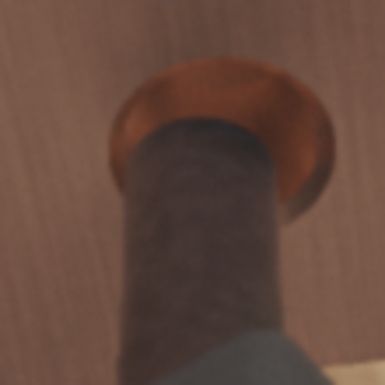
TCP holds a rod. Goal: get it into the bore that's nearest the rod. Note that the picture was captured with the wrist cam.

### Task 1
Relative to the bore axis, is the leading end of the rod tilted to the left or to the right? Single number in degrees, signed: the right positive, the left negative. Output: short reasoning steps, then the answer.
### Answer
Leading end at [199, 167]
10 mm back along its center line: [201, 289]
If it were straight, that would be at [201, 289]
The difference has a component of 0.0 px to the left
At about 20.67 px/mm, that's 0.0 / 20.67 = 0.0 mm
Its rear end leans asin(0.0 / 10) = 0° that way
=> 0
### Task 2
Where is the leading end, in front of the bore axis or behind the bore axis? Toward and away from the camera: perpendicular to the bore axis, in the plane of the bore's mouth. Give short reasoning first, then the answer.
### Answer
Leading end at [199, 167], bore at [222, 153]
Gap along the axis ≈ 0.1 mm
Pushed straight in, it lands at [199, 165]
Its miss has a component of 11.7 px away from the viewer
Scale that way ≈ 15.71 px/mm
Offset = 11.7 / 15.71 = 0.7 mm
=> Behind
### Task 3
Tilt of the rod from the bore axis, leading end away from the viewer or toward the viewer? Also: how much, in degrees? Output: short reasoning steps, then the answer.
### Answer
Leading end at [199, 167]
10 mm back along its center line: [201, 289]
If it were straight, that would be at [201, 289]
The difference has a component of 0.0 px toward the viewer
At about 16.0 px/mm, that's 0.0 / 16.0 = 0.0 mm
Its rear end leans asin(0.0 / 10) = 0° that way
=> 0°
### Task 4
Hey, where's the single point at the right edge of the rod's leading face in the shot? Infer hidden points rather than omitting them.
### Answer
[254, 165]
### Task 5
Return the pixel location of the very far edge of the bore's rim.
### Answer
[223, 230]
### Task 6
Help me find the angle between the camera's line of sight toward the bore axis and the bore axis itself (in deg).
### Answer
36°
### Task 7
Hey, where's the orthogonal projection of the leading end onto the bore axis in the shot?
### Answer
[222, 155]
